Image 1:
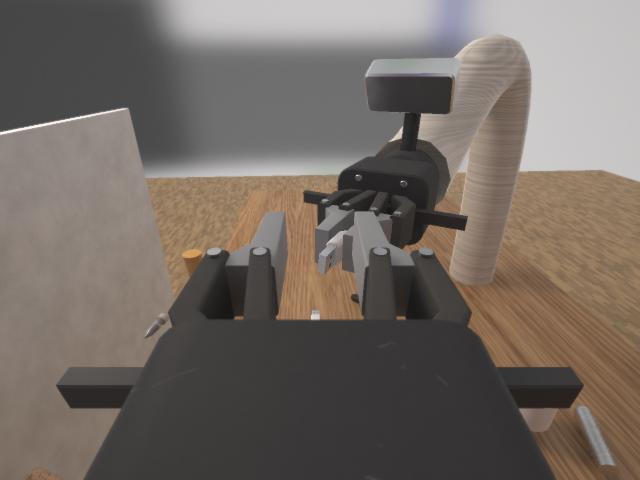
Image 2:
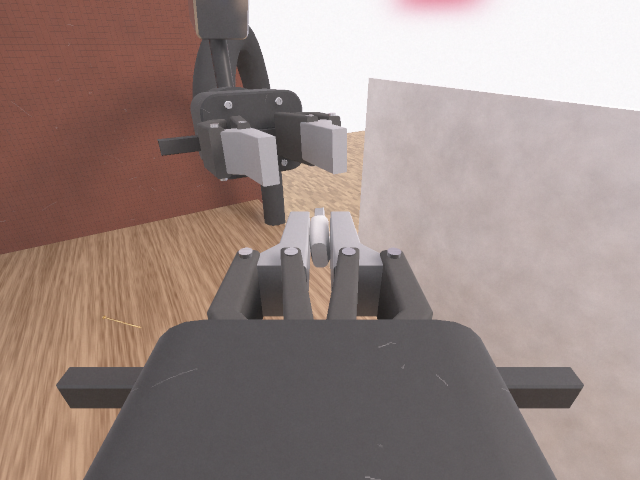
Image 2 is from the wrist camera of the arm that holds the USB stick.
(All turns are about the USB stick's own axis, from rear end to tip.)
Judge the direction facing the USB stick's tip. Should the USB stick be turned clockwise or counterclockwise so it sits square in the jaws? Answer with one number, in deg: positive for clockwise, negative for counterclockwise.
-6
